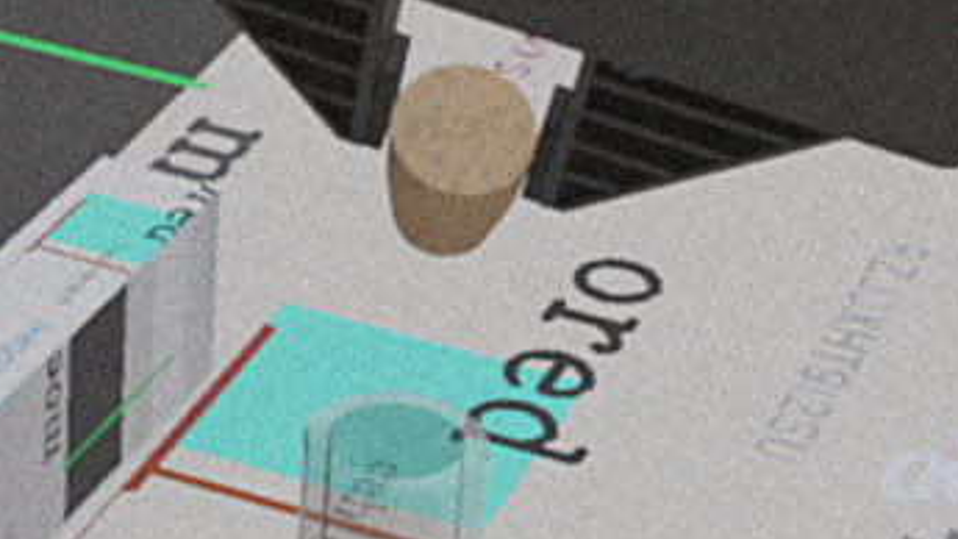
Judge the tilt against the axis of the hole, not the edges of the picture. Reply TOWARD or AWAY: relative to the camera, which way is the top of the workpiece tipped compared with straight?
TOWARD

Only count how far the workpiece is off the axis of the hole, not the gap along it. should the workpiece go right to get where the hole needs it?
no

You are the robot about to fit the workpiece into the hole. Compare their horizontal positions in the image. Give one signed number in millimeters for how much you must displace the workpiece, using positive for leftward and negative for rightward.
+4 mm

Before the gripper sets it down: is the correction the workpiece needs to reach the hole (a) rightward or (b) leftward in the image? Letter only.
b

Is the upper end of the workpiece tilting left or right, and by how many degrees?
Right, 5 degrees

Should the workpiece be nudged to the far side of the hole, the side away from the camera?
Yes
